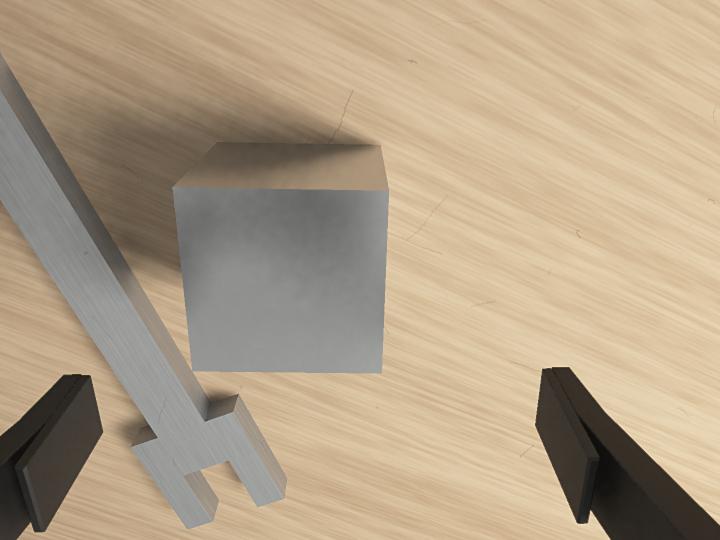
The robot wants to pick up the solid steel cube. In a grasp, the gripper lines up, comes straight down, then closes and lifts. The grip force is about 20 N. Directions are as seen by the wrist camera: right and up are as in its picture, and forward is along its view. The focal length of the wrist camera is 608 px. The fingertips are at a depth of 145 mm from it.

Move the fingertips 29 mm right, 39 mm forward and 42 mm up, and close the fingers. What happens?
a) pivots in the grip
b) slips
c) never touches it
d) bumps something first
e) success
d

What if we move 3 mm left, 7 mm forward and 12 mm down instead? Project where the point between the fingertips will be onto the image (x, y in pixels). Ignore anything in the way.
(308, 442)

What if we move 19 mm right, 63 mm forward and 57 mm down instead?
(385, 526)

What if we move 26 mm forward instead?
(324, 380)

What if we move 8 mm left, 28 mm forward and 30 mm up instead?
(295, 273)

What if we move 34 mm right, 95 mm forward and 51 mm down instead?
(421, 477)

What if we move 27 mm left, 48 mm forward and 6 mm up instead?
(244, 350)

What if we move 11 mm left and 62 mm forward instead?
(298, 361)
